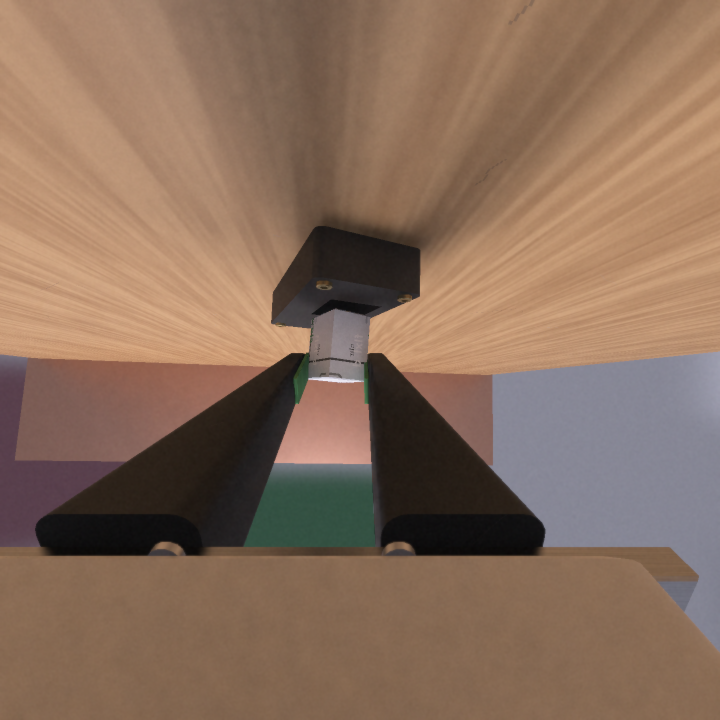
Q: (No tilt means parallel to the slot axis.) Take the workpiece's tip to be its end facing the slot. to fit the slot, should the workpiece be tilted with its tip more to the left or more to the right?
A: left
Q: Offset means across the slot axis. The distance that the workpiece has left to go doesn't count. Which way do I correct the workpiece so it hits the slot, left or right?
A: right
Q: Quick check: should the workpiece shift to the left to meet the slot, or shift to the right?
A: It should shift to the right.
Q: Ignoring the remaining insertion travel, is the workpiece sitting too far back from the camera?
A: No.
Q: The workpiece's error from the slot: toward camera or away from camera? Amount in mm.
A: Toward camera, 6.8 mm.
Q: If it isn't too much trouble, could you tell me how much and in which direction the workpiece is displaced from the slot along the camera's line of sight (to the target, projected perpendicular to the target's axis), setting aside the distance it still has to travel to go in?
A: 6.8 mm toward the camera
